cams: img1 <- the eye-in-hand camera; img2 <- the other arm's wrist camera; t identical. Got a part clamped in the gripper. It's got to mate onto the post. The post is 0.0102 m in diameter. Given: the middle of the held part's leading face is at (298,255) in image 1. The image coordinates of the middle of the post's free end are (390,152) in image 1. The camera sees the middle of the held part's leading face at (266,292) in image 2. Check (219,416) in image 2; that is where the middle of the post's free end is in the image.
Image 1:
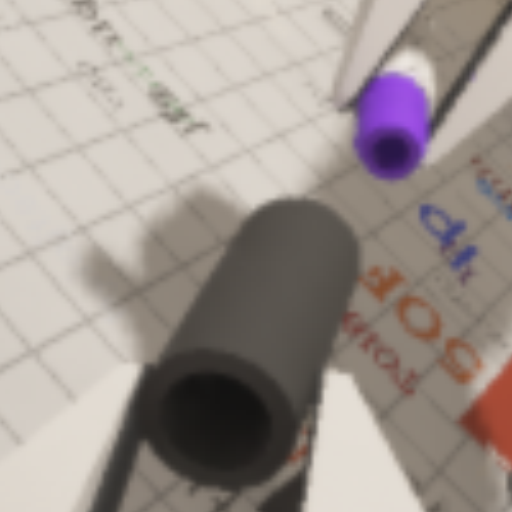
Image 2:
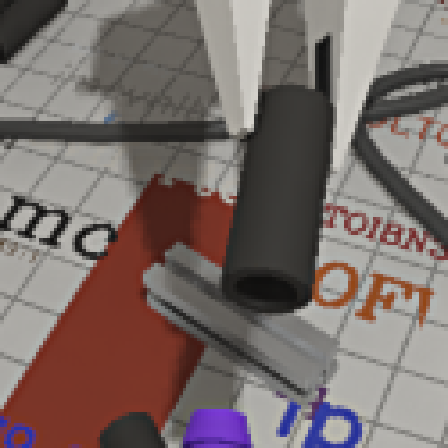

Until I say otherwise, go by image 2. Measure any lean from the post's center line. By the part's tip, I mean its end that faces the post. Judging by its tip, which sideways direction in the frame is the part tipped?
Left
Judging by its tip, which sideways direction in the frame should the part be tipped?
Right
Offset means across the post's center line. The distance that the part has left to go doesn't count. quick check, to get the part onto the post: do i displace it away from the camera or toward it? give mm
toward the camera, 9.6 mm
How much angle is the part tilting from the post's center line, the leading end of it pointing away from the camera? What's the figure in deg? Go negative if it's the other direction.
-4
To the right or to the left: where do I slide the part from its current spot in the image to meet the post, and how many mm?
To the left, 6.0 mm
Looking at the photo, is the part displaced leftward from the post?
No
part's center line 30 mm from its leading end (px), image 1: (238,376)
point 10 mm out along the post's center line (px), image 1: (389,178)
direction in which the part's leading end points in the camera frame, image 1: [0.12, -0.22, 0.97]
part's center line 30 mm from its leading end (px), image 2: (288,149)
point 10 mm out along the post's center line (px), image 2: (223,352)
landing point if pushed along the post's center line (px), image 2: (259,438)
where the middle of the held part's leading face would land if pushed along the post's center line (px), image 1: (313,183)
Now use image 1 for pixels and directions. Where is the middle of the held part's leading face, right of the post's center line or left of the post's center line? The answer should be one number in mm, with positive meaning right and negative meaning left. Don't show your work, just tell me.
-9.7
